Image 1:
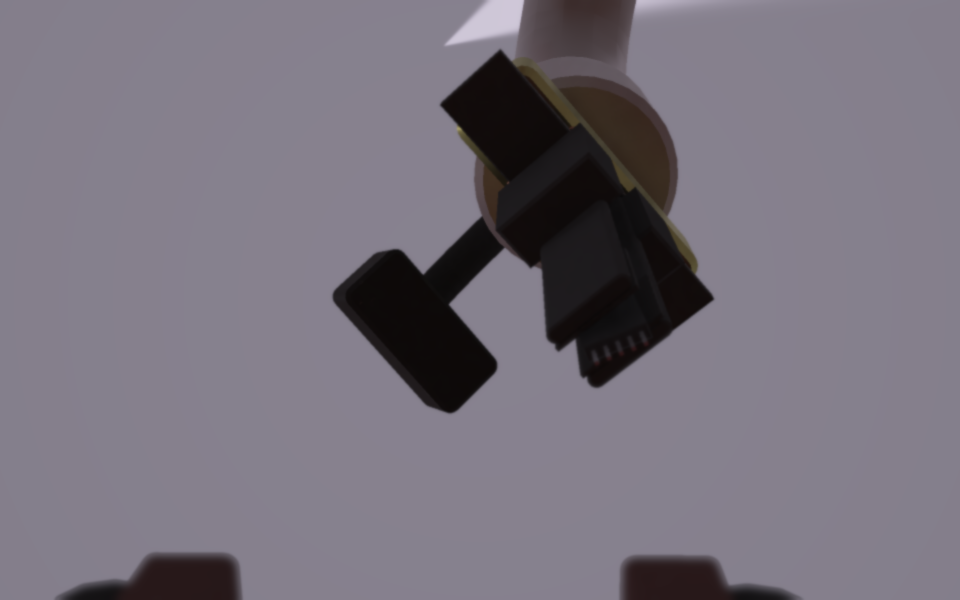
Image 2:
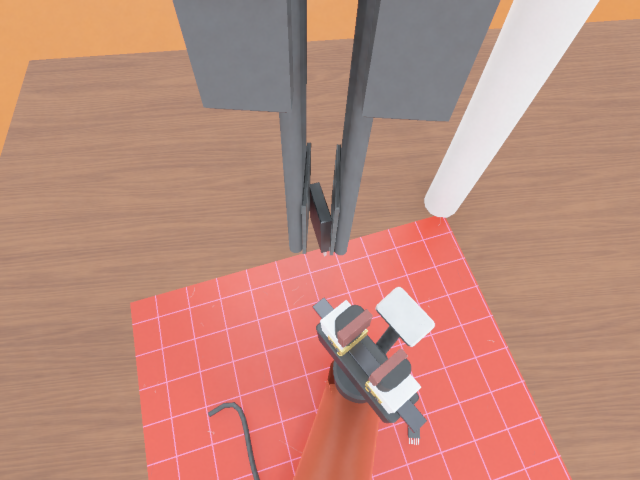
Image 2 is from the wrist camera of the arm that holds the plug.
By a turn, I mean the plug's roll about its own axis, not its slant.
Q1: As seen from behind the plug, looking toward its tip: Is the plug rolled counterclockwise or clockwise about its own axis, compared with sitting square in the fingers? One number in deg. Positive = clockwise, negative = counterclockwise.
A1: -19
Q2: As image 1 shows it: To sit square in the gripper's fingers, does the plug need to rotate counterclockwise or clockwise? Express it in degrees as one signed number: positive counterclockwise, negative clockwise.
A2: 19
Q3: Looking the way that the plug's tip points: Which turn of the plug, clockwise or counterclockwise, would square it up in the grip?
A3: Clockwise
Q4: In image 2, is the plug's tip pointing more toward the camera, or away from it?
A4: Away
